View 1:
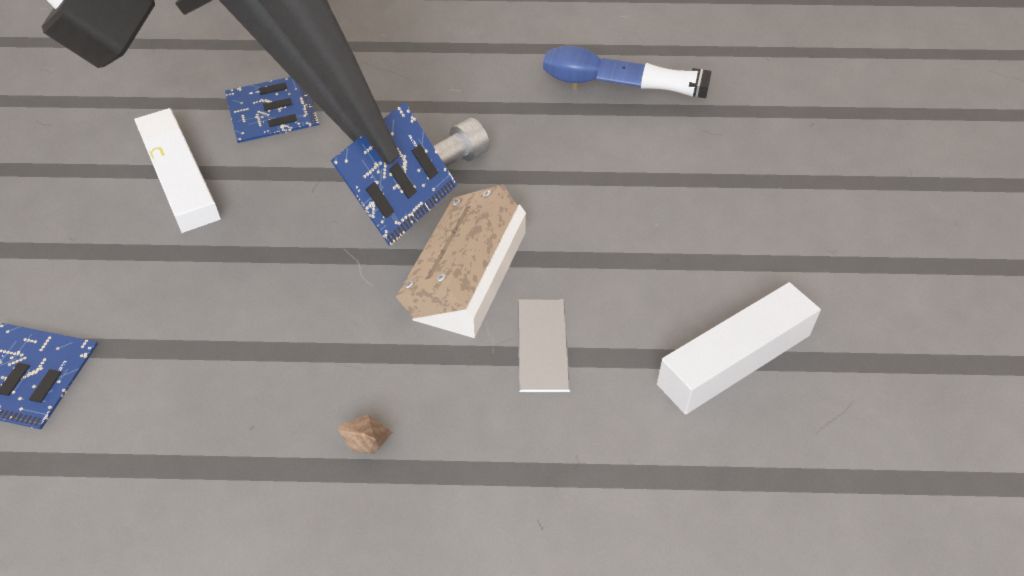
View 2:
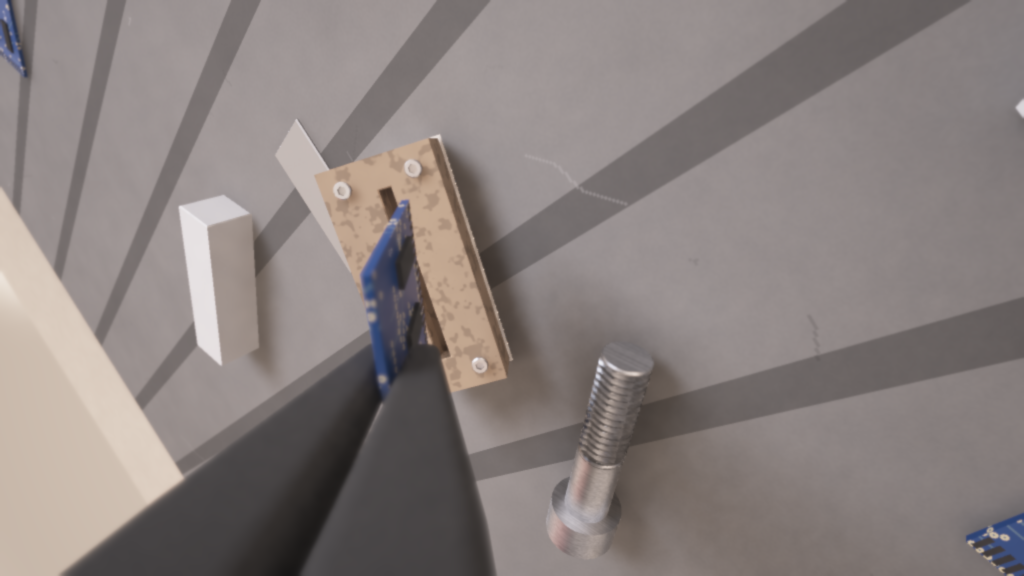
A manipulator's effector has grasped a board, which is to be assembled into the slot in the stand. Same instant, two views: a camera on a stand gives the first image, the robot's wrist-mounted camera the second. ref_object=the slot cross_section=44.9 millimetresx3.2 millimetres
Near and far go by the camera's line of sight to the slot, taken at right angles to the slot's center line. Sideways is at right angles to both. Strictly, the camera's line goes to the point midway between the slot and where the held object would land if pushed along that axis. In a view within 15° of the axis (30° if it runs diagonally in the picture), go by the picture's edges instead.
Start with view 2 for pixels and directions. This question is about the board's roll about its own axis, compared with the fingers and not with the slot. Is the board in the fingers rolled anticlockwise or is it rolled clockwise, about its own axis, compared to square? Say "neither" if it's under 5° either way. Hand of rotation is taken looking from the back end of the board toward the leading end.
neither
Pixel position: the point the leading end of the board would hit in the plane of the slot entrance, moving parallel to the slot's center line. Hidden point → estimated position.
(430, 279)
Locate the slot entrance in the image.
(416, 277)
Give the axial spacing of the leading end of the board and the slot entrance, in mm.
14.7 mm
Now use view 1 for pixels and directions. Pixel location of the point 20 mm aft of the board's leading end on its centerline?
(398, 175)
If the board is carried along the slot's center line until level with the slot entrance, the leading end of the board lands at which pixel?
(444, 239)
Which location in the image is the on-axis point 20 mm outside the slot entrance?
(421, 206)
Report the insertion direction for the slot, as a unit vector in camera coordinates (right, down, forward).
[0.53, 0.68, 0.51]
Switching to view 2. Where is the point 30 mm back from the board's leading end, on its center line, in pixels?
(398, 366)
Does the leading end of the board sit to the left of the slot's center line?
no
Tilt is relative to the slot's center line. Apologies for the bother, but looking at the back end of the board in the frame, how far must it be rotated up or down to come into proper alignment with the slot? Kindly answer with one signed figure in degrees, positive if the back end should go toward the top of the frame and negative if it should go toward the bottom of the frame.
+8.2°
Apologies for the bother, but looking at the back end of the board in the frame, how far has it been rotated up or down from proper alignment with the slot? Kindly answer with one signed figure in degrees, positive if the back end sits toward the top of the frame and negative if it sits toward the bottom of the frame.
-8.2°
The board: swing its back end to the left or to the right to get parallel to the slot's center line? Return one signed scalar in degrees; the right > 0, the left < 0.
-5.0
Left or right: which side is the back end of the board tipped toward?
Right
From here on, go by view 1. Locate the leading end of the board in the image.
(424, 214)
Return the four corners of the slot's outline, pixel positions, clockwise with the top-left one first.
(465, 206), (470, 204), (430, 277), (424, 279)
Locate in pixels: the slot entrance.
(448, 240)
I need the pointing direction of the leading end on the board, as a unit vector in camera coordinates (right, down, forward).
[0.50, 0.78, 0.38]
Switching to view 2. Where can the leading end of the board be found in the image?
(418, 295)
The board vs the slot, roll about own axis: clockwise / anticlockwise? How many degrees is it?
clockwise, 13.8°
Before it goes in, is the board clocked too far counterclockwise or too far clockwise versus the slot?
clockwise
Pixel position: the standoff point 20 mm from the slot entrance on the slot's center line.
(396, 299)
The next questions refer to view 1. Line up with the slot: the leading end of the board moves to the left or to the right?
right
